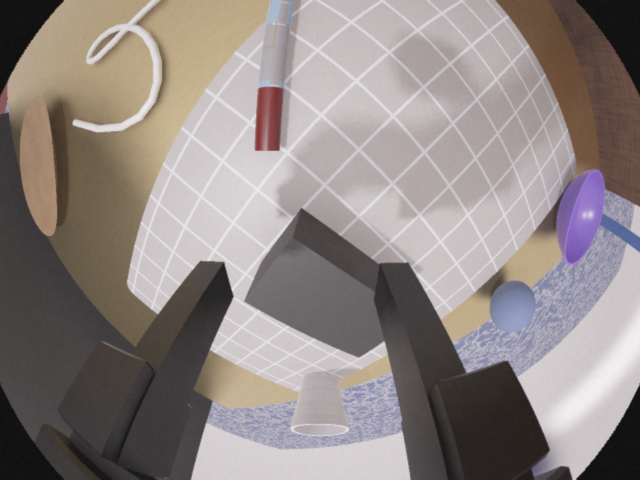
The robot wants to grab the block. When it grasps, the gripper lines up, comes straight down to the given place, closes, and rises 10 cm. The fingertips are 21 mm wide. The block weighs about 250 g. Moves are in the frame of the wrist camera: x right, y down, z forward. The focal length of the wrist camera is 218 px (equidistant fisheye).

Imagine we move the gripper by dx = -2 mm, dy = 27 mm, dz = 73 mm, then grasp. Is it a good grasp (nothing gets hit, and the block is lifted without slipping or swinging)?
No.
